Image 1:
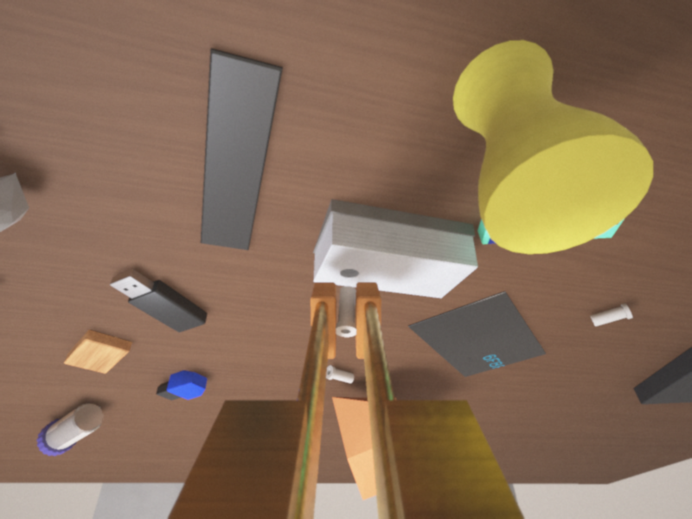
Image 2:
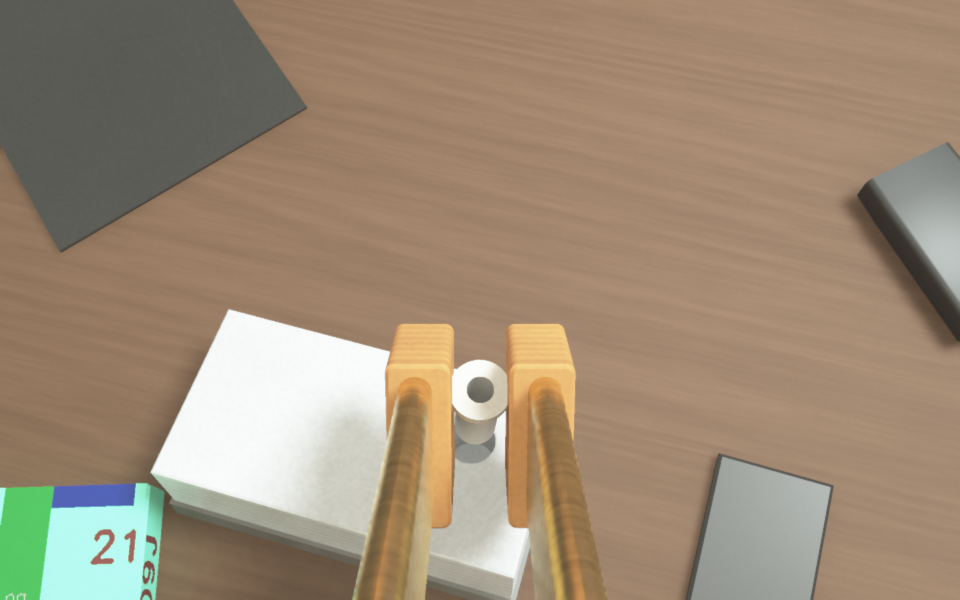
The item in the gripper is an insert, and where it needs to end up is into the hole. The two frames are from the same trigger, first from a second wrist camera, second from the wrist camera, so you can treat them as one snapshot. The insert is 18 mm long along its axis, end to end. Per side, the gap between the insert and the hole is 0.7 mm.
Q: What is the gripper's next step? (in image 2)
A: Swing the insert's rear end 2° left and 7° away from the camera, pivoting on its tip. Shift the insert 0.6 mm left. Then guide it straight in.
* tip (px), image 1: (347, 290)
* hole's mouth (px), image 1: (349, 273)
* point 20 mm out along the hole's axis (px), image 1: (349, 321)
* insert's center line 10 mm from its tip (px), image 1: (346, 313)
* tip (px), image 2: (475, 424)
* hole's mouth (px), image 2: (471, 440)
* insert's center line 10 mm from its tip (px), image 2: (477, 405)
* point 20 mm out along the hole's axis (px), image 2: (470, 386)
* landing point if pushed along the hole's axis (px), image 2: (475, 442)
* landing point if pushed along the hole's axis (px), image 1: (347, 273)
